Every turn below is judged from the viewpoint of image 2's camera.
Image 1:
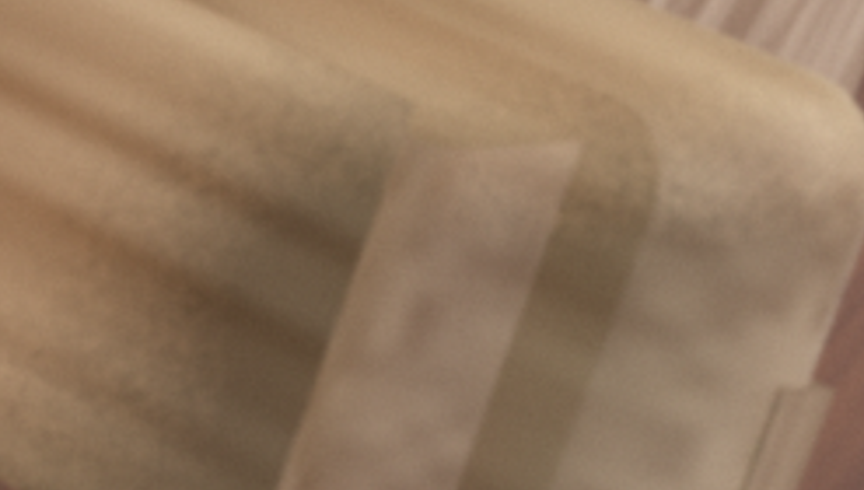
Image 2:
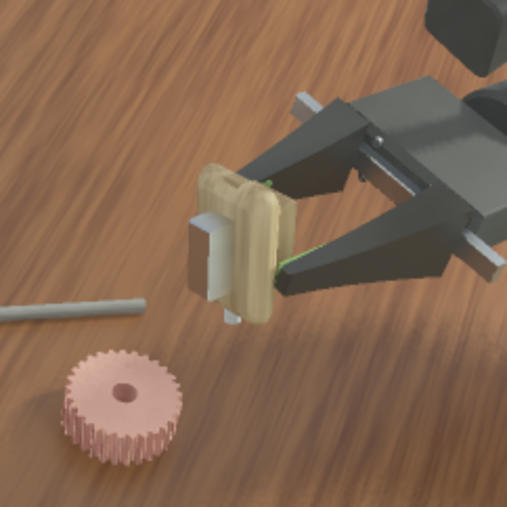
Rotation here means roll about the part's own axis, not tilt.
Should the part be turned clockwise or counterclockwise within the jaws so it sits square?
clockwise
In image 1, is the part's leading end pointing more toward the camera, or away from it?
away
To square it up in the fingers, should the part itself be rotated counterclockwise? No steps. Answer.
no
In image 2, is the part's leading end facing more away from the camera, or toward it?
toward
